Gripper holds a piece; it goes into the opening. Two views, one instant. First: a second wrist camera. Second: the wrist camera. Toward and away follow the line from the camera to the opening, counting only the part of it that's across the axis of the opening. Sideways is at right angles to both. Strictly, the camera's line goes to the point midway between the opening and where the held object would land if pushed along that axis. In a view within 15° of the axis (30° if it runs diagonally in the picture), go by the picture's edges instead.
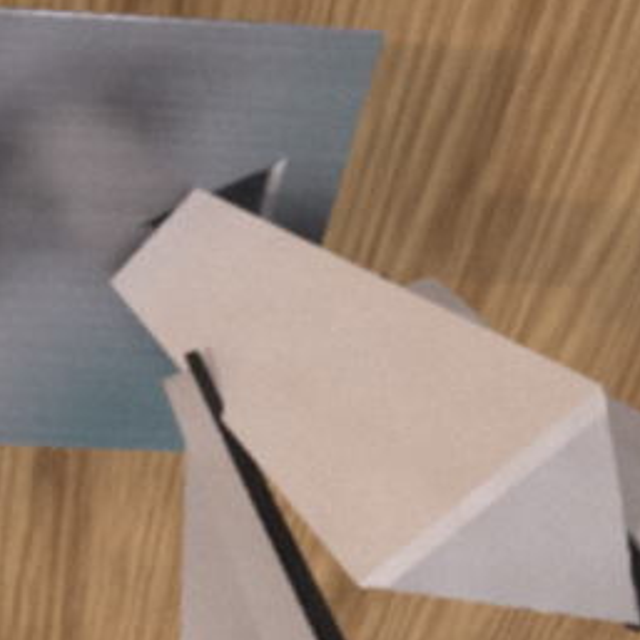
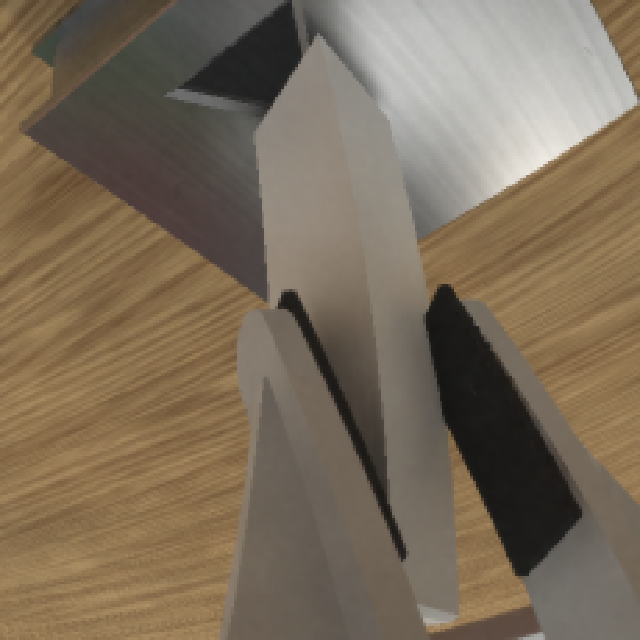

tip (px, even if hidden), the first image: [177, 255]
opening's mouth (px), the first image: [223, 229]
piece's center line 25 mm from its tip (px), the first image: [255, 318]
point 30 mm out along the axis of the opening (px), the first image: [352, 321]
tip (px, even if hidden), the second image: [320, 93]
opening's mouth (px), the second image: [262, 75]
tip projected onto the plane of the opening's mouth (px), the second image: [318, 87]
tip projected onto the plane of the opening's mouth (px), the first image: [174, 252]

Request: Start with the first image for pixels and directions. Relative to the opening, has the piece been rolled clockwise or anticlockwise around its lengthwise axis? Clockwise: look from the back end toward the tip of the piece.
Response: anticlockwise

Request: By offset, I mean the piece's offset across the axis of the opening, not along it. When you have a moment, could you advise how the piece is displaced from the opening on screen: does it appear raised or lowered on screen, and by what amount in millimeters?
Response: Lowered, 7 mm

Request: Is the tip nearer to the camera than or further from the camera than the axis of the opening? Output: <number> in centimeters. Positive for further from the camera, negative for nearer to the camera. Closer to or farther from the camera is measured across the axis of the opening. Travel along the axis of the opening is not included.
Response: -0.3

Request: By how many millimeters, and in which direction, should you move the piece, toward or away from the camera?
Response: 3 mm away from the camera

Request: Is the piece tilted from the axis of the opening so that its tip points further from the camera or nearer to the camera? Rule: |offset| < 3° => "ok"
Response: further

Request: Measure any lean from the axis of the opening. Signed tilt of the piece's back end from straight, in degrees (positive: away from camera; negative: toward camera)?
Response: -5°

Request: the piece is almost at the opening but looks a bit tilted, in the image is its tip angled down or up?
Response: its tip is angled down.

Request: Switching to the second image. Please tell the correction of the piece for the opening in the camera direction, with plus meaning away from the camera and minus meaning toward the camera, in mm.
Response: -4 mm

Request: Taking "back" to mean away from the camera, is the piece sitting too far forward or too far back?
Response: too far back
